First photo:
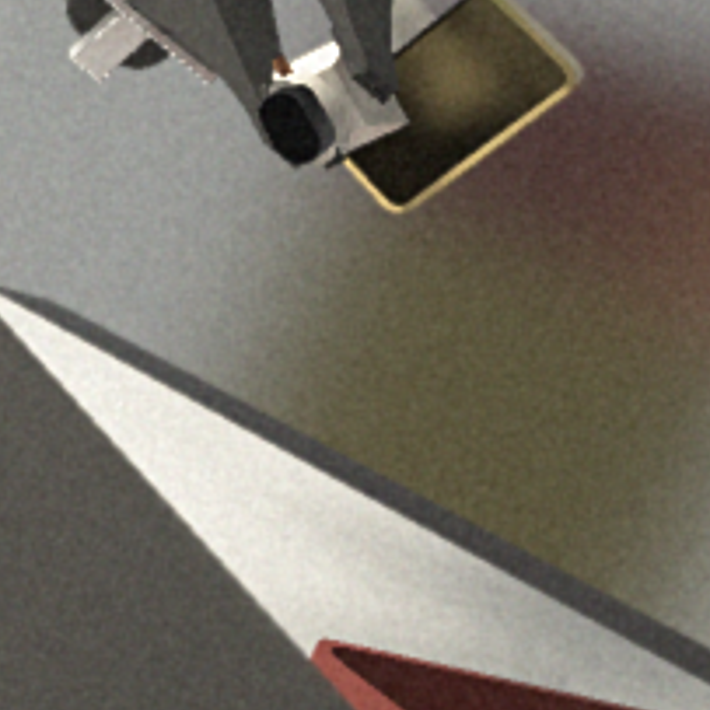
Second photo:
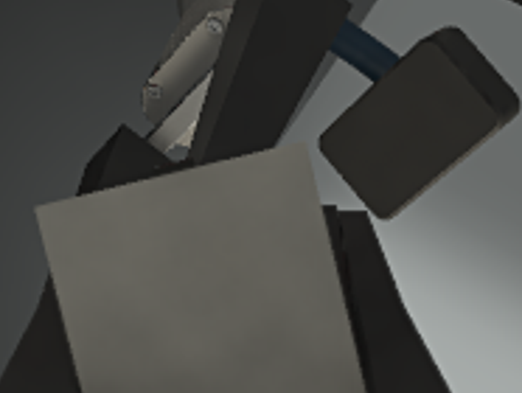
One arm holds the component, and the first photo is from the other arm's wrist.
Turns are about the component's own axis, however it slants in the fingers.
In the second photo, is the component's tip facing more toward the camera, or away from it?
away
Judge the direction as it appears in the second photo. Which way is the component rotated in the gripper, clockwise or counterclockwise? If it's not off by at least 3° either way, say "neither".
counterclockwise
